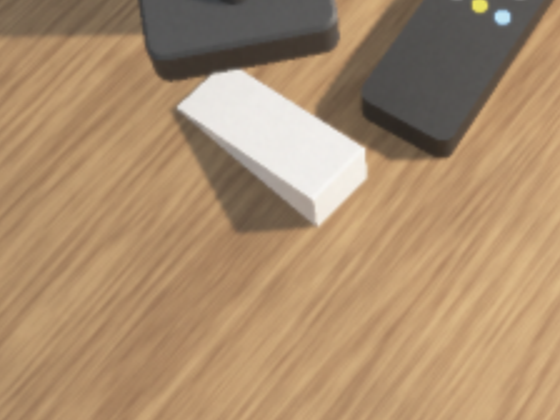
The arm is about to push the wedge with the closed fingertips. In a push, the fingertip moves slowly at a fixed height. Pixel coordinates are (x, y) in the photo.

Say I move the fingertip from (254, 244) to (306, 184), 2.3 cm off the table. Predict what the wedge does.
It slides, and turns counterclockwise by about 15° (seen from above).
